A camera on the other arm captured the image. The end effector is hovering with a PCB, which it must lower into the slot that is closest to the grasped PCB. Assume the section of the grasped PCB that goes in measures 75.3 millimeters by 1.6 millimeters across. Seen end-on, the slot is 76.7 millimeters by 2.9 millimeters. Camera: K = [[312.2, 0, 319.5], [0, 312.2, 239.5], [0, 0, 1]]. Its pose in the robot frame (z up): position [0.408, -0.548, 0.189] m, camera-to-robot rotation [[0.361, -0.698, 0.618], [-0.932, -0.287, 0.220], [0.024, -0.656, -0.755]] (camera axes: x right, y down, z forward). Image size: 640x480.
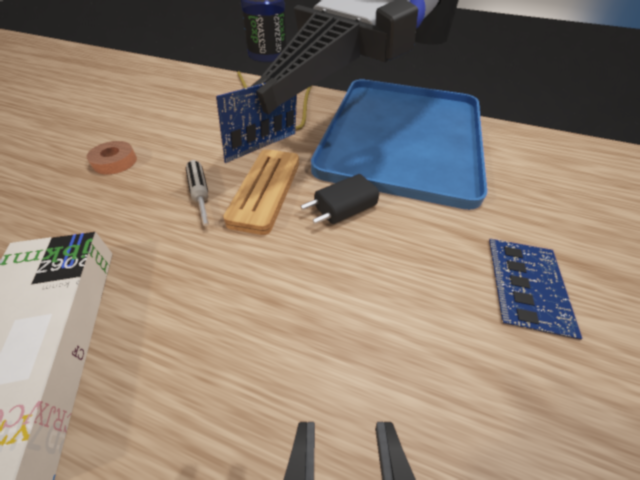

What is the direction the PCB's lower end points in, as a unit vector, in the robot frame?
[-0.10, 0.04, -0.99]

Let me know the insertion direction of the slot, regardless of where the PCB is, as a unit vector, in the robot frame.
[0.00, 0.00, -1.00]

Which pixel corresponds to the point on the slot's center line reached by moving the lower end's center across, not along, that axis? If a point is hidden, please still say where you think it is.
(263, 147)

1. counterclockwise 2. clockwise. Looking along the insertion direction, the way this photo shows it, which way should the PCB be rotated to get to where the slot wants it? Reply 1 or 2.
1

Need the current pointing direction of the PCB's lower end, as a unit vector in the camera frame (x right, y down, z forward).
[-0.10, 0.71, 0.69]

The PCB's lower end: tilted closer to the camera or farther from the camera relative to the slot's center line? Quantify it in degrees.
Closer, 4°

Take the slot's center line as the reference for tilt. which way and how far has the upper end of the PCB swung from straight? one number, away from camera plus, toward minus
+4°

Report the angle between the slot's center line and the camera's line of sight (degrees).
52°

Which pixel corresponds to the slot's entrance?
(267, 182)

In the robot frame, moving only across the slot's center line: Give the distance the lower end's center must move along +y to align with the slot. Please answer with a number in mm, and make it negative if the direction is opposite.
0

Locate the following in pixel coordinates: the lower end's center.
(262, 147)

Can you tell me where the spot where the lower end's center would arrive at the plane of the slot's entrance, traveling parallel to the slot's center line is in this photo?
(267, 182)

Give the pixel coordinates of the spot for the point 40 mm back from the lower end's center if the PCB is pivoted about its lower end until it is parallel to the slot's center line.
(256, 97)

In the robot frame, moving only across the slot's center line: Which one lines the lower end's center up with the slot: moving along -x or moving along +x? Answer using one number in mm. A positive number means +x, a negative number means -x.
0
